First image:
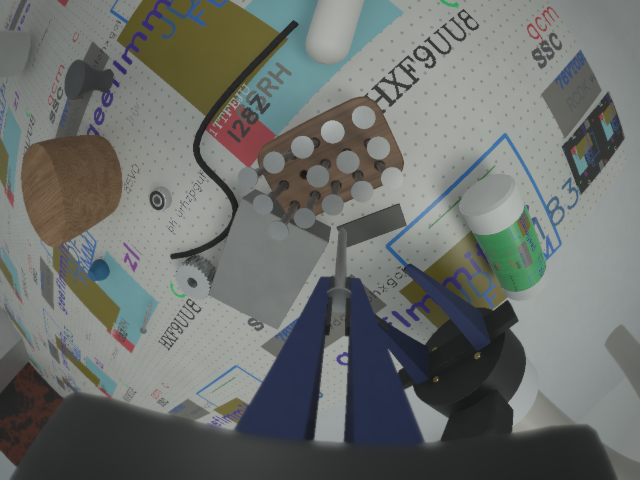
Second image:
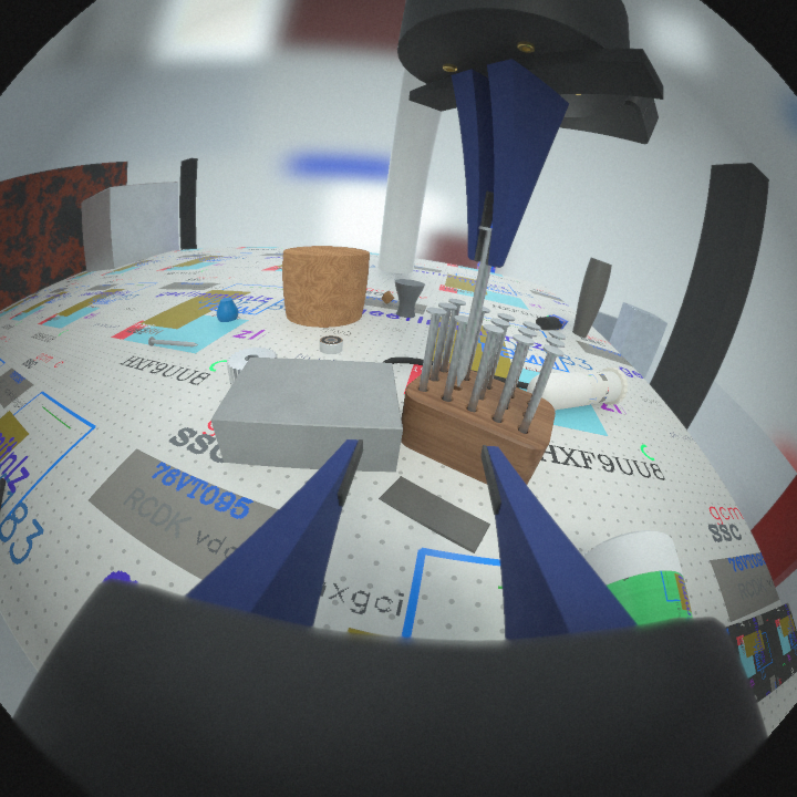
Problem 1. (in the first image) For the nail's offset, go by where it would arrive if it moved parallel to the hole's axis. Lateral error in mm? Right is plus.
23.3 mm

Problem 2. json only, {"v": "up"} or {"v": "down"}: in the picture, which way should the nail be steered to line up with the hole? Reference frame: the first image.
{"v": "up"}
